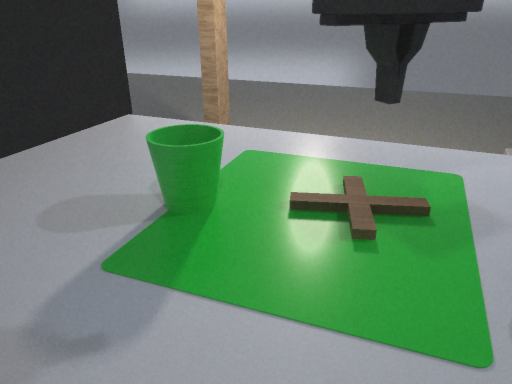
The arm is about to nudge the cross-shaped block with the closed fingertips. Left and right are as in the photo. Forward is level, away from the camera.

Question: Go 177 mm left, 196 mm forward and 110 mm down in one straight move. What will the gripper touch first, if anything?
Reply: The cup
